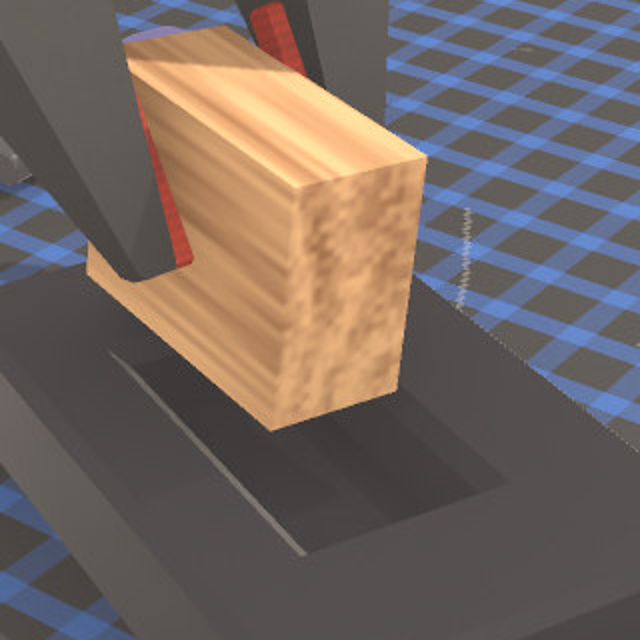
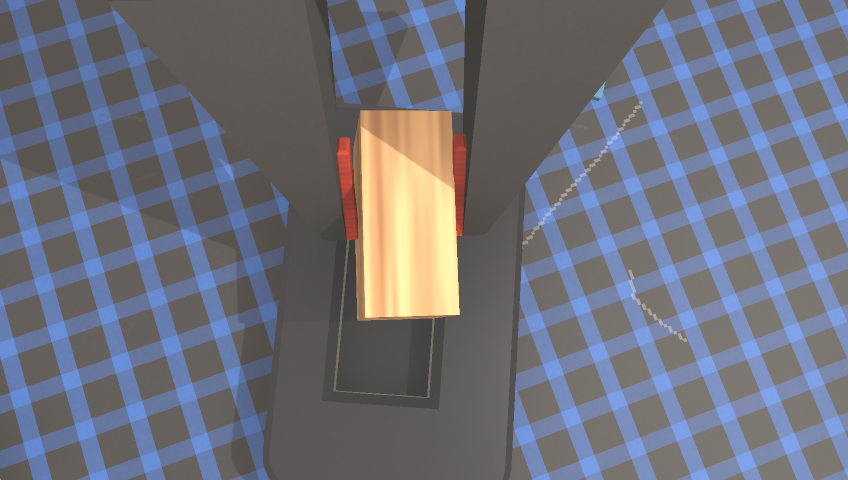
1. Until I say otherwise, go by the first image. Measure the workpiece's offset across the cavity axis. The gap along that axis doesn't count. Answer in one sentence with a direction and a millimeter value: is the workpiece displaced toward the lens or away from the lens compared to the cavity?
It is displaced 11.6 mm away from the lens.

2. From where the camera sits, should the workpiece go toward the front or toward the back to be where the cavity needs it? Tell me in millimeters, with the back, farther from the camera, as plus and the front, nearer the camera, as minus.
-11.6 mm

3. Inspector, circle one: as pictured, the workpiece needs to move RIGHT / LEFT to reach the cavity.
Right

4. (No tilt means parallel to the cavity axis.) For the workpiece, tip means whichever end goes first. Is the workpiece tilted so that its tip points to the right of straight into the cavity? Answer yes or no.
no

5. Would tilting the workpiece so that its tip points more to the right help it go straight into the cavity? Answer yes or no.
yes

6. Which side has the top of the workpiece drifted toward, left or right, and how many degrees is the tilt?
Right, 5.6°

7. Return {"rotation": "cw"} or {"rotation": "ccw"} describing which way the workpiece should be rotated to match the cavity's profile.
{"rotation": "cw"}

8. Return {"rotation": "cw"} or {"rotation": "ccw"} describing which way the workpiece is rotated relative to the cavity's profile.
{"rotation": "ccw"}

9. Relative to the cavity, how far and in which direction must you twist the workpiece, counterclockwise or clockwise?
Twist it 6.3° clockwise.
